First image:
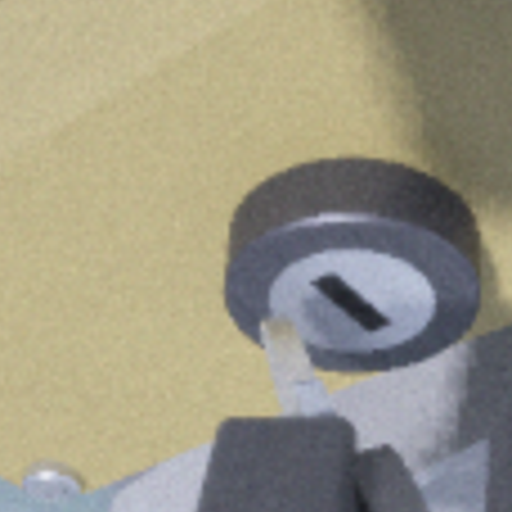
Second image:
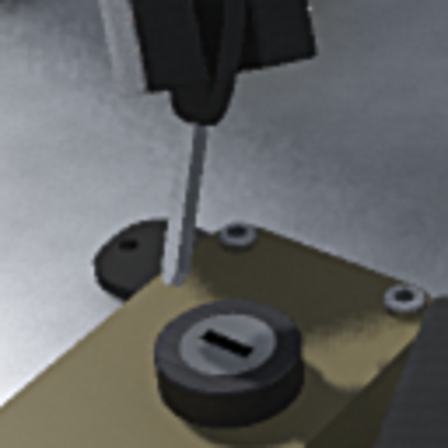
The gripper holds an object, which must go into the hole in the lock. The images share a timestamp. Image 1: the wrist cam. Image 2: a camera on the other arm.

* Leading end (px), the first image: [274, 330]
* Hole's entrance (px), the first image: [351, 302]
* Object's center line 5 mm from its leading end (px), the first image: [289, 365]
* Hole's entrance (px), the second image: [227, 344]
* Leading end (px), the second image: [172, 283]
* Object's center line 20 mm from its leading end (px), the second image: [189, 150]
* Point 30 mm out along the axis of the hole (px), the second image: [210, 173]
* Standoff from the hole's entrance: 8.1 mm
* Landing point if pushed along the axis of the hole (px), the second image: [177, 326]
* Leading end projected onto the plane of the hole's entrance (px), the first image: [280, 251]
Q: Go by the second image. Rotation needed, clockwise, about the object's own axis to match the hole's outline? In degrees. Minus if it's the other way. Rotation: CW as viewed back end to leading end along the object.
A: -34
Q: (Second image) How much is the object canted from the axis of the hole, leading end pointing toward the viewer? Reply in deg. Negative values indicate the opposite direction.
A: 22
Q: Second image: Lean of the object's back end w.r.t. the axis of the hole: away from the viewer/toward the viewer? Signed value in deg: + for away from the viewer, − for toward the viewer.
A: 22
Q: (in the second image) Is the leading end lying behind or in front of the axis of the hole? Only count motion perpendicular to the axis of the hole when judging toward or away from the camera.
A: Behind
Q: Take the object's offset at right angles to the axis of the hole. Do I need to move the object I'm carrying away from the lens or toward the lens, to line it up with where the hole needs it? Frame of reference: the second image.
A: I need to move it toward the lens.
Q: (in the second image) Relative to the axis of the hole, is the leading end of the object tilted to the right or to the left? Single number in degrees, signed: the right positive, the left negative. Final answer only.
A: -13
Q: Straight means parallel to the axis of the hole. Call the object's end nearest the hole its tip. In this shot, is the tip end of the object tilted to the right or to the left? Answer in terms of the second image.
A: It's tilted to the left.
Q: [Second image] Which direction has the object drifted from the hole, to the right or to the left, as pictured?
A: It has drifted to the left.
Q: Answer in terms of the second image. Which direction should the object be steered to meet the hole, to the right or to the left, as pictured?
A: It should be steered to the right.
